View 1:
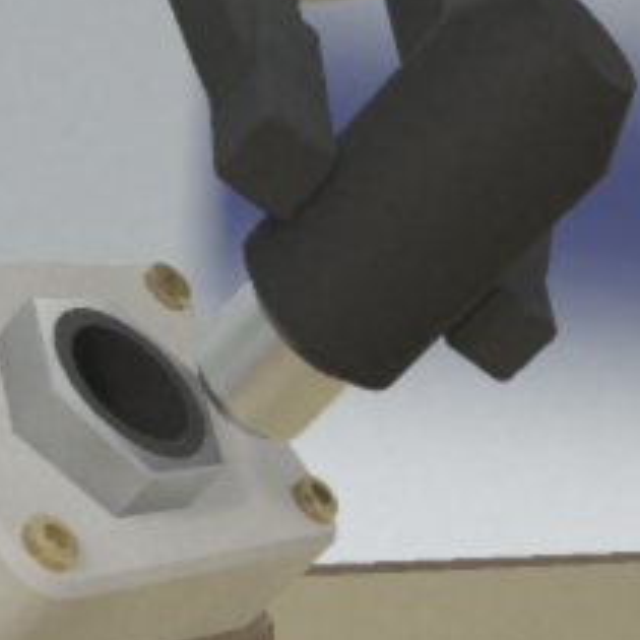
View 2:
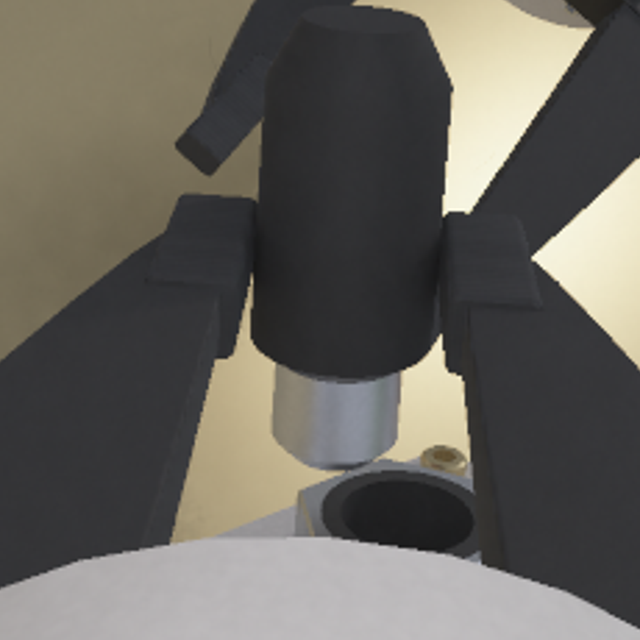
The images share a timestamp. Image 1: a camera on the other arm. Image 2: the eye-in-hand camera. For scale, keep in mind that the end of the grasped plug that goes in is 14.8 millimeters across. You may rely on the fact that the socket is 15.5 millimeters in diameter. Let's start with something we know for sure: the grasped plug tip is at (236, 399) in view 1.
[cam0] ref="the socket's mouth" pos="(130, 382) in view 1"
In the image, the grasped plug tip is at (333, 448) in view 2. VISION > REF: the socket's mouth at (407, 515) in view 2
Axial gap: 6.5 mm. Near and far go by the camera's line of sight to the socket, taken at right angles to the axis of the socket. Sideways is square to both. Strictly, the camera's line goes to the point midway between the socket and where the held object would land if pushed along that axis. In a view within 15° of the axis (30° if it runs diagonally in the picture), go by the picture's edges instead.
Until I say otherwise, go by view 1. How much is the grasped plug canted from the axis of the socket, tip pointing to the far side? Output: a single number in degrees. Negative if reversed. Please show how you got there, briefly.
If it were straight, the grasped plug would be seen about 63° from end-on
It's seen about 64° from end-on
Its back end leans 64 - 63 = 1° to the far side, so its tip points to the near side
Answer: -1
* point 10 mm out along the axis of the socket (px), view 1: (187, 319)
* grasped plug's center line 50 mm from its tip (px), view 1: (575, 44)
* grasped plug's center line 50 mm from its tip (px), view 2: (362, 30)
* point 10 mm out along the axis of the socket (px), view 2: (414, 435)
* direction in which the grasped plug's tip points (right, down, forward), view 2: [-0.07, 0.98, 0.17]
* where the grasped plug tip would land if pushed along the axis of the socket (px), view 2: (329, 499)
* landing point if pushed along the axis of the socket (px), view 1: (199, 438)
